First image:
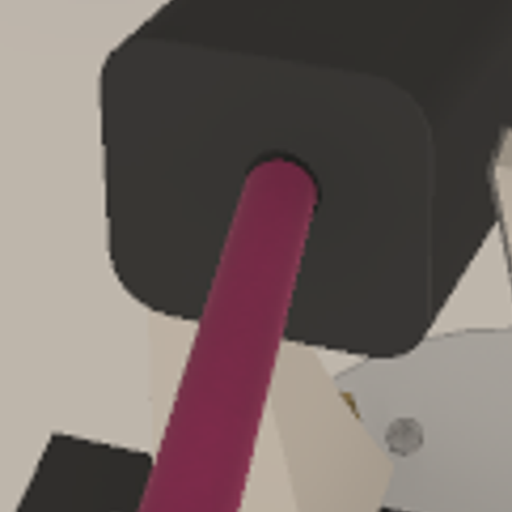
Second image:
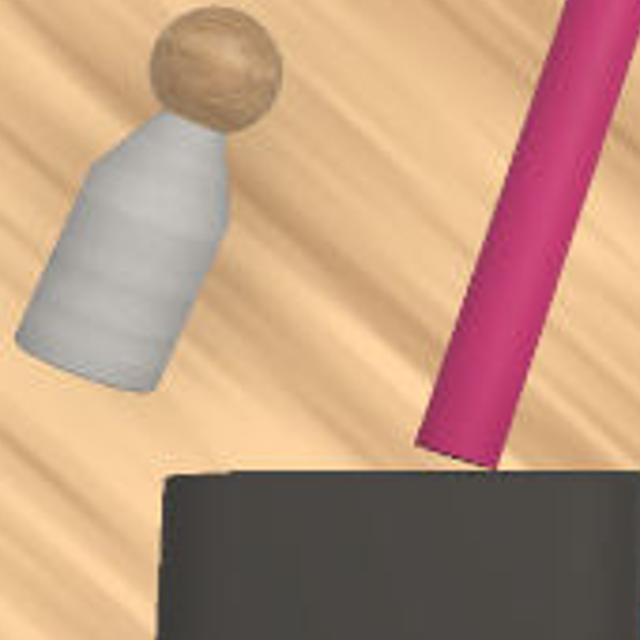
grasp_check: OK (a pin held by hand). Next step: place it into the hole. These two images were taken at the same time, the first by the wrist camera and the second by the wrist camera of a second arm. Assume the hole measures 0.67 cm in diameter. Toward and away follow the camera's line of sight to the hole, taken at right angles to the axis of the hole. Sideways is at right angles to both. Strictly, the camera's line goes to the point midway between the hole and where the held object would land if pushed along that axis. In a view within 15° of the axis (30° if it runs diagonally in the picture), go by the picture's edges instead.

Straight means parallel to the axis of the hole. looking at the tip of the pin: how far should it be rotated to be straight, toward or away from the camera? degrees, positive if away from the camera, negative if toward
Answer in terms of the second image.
+3°
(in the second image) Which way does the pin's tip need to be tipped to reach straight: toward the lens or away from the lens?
Away from the lens, by 3°.
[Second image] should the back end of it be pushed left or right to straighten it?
left
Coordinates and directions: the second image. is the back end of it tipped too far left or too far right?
right
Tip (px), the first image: [279, 193]
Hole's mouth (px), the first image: [282, 187]
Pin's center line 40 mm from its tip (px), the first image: [199, 474]
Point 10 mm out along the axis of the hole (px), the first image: [230, 250]
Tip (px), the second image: [455, 457]
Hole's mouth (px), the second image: [452, 472]
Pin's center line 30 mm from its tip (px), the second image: [591, 51]
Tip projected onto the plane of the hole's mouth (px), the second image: [454, 472]
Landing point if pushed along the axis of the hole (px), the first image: [284, 187]
